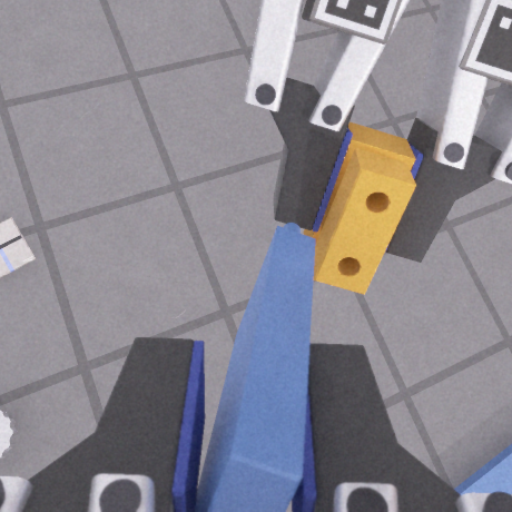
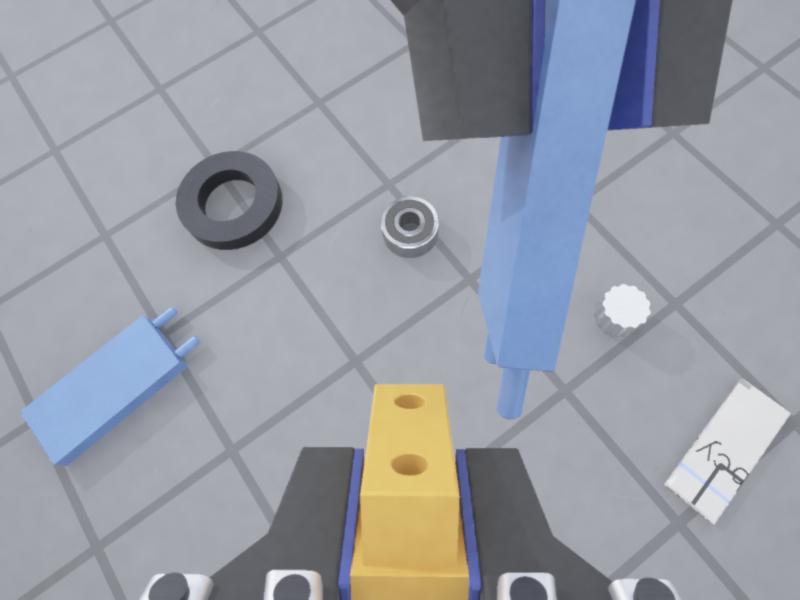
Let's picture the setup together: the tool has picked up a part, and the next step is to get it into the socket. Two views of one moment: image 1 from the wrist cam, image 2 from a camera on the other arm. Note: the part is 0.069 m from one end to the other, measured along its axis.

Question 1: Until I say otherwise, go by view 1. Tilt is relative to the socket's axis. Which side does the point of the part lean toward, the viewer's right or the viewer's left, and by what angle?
The viewer's right, 3°
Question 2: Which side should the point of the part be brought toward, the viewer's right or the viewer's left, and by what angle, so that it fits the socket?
The viewer's left, 3°
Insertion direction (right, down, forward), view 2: [0.00, 0.95, 0.32]
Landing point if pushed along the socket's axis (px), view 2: [500, 392]
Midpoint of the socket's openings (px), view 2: [409, 428]
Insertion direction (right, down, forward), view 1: [0.06, -0.43, 0.90]
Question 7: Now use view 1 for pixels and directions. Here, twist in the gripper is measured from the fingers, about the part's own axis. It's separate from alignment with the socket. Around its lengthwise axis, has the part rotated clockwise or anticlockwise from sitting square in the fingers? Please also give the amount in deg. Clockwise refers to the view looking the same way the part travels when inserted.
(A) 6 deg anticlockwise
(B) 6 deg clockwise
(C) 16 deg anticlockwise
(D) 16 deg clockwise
D
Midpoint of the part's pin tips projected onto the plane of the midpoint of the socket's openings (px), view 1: [279, 259]
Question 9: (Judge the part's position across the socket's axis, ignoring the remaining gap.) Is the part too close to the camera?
No.
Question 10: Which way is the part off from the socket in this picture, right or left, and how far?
Left, 18.8 mm
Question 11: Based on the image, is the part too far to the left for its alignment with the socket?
Yes
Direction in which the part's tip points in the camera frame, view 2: [-0.08, 0.92, 0.38]
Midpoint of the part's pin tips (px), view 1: [278, 262]
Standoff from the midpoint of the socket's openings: 0.0014 m
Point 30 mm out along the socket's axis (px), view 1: [380, 325]
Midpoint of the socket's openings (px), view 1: [362, 235]
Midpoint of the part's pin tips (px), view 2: [500, 385]
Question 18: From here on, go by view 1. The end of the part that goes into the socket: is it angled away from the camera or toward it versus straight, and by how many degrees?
Away from the camera, 6°
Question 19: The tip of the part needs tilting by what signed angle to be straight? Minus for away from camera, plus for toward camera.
+6°
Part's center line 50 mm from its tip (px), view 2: [556, 67]
